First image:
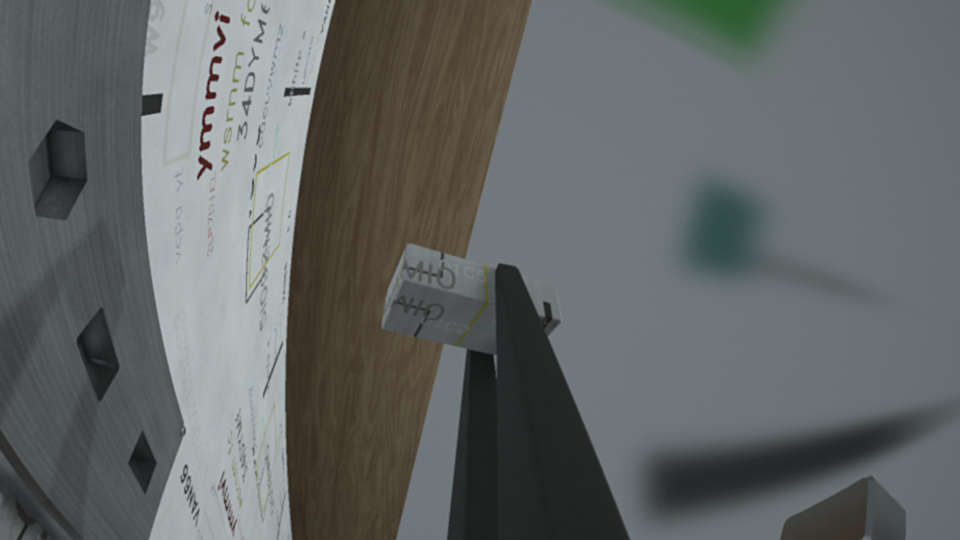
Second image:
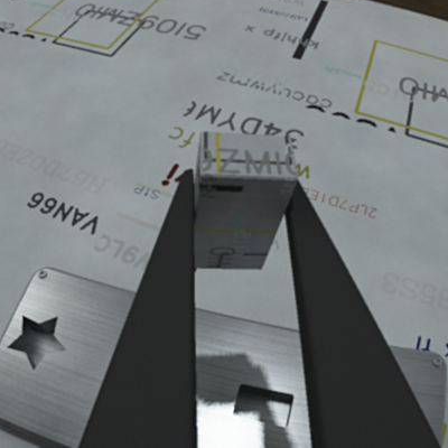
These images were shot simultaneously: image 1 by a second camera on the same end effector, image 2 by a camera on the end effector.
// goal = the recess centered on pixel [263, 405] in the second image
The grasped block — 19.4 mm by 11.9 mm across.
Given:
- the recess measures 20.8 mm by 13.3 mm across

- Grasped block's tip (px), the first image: (393, 287)
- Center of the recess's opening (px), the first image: (99, 355)
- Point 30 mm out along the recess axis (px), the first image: (203, 382)
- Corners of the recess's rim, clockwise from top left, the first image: (102, 305), (120, 367), (99, 403), (75, 340)
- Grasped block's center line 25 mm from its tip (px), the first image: (490, 312)
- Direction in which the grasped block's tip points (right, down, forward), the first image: [-0.92, -0.26, -0.29]
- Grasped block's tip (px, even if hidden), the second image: (224, 250)
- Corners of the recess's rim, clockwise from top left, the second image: (240, 383), (294, 394), (287, 427), (231, 415)
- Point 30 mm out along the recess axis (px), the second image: (271, 383)
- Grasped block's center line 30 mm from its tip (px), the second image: (241, 181)
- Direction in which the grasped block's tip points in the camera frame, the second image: [-0.11, 0.67, 0.74]
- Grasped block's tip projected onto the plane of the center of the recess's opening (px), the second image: (223, 344)
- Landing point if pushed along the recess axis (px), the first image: (123, 240)
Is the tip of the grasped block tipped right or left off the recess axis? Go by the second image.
Left
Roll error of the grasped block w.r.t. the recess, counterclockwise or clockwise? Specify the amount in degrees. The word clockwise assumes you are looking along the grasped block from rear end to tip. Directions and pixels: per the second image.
Counterclockwise, 16.5°
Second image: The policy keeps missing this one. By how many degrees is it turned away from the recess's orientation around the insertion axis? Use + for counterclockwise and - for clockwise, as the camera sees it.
16.5°
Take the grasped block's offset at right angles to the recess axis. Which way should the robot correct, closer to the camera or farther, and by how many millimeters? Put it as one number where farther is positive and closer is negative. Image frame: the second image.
-22 mm
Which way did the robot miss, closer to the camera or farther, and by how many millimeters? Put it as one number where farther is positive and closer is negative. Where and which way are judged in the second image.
+22 mm
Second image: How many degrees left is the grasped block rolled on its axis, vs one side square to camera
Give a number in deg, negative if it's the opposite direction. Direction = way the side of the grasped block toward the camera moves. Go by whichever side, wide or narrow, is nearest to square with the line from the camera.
-14.5
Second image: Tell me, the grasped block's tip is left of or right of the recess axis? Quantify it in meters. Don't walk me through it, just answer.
Left, 0.018 m
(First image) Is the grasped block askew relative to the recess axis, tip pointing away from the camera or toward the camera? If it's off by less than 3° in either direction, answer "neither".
Toward
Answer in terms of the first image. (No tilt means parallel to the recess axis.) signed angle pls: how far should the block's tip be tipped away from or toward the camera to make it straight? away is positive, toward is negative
+4.2°
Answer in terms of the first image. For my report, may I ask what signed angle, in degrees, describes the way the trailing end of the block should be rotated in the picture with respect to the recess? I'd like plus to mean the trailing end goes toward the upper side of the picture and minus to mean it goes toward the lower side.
+5.5°
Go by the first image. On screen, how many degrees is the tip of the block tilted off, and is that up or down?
5.5°, up
